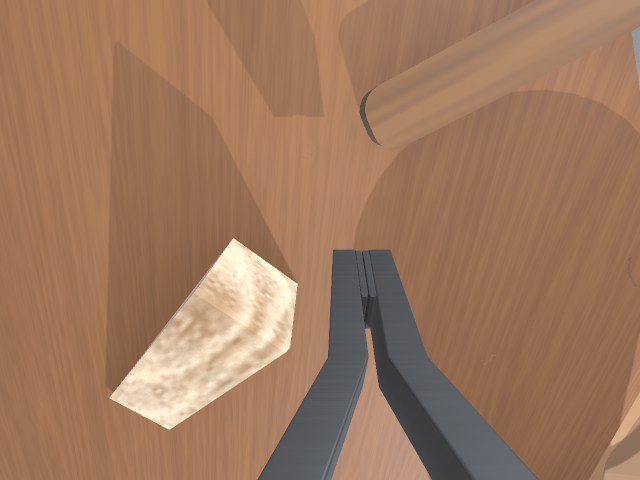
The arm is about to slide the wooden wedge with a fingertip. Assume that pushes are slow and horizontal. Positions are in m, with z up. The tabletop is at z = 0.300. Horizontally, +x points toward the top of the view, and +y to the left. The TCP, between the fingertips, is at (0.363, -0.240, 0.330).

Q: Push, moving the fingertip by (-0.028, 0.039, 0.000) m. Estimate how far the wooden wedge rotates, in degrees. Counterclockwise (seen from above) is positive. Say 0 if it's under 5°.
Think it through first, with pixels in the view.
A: The push goes from (359, 267) to (224, 354).
In the view, it goes mostly left.
The center of mass is at (206, 340). Projected to the push's height, it's at (188, 377).
The push's line passes through the center of mass.
Pushing left, through the center of mass, slides it with almost no turn.
Answer: 0
